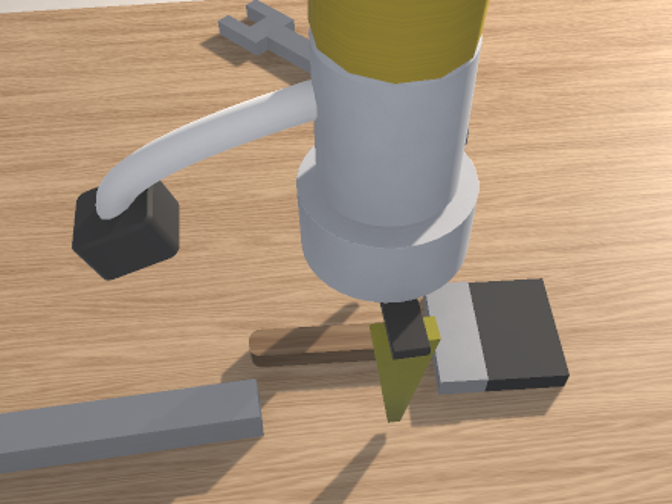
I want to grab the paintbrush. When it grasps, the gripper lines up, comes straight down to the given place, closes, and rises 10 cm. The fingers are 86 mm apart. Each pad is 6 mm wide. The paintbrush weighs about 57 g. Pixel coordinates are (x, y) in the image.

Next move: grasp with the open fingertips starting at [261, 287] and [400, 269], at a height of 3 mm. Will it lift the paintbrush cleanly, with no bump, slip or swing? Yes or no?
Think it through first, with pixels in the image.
Way in: clear.
Between the pads: nothing. They close 36 mm to the side of it.
Answer: No
